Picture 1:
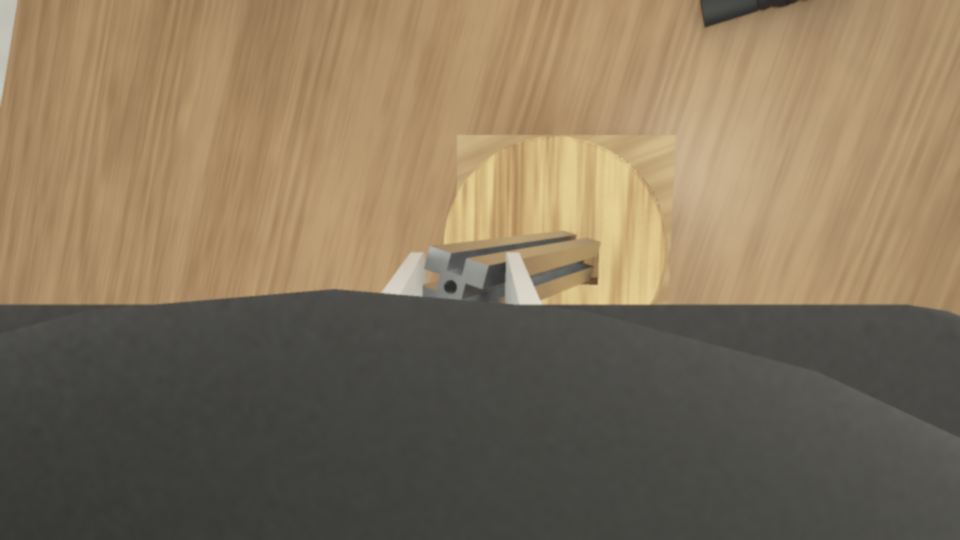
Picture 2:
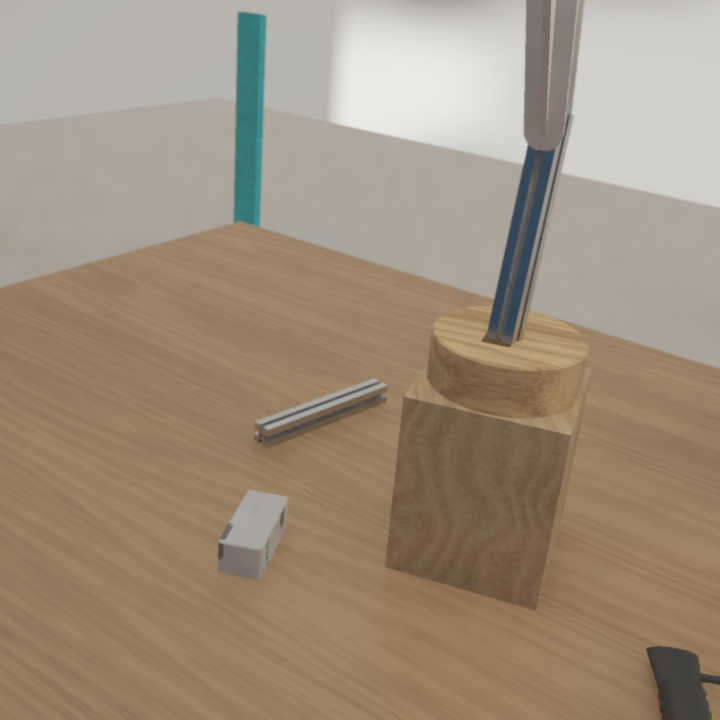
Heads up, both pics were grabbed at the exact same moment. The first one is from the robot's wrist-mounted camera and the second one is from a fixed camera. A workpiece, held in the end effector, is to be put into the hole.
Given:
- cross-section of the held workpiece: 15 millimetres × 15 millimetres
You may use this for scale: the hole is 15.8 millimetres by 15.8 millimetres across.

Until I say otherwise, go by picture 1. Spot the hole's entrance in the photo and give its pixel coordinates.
(577, 263)
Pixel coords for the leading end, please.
(576, 255)
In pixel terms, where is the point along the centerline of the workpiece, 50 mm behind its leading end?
(538, 265)
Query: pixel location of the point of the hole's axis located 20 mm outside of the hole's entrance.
(572, 270)
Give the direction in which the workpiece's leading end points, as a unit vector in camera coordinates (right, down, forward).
[0.36, -0.08, 0.93]
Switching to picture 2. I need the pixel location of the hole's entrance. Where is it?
(498, 339)
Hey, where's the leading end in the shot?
(504, 338)
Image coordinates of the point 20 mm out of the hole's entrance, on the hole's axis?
(503, 304)
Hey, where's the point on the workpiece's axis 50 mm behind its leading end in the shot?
(524, 247)
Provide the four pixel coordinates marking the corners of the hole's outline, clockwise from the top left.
(487, 331), (515, 337), (509, 347), (480, 341)
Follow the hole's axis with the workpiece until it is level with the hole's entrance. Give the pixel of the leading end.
(504, 340)
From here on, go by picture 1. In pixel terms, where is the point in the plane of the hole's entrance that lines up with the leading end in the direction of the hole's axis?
(576, 255)
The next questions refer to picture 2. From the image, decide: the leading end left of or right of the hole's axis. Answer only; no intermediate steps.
Right
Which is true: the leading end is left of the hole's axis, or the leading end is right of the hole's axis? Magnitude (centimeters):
Right, 0.3 cm
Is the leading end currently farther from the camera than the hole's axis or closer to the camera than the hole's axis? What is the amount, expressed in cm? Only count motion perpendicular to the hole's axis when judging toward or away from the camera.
0.0 cm
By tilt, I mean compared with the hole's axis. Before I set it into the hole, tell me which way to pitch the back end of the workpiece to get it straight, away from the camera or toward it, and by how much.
Toward the camera by 8°
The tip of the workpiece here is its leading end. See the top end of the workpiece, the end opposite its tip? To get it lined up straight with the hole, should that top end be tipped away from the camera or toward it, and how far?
Toward the camera, 8 degrees.
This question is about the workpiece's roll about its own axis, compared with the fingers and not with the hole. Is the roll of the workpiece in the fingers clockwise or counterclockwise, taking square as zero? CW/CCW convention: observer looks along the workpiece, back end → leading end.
Clockwise
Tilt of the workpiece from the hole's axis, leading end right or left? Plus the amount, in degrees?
Left, 4°
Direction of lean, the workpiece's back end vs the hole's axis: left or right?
Right
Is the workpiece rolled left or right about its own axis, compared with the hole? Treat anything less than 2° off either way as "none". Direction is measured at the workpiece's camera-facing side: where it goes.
Left
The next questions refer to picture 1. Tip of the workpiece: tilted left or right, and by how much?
Right by 9°
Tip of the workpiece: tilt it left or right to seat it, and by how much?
Left by 9°
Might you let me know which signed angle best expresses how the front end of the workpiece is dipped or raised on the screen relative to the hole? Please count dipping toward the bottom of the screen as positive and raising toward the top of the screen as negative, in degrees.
+2°
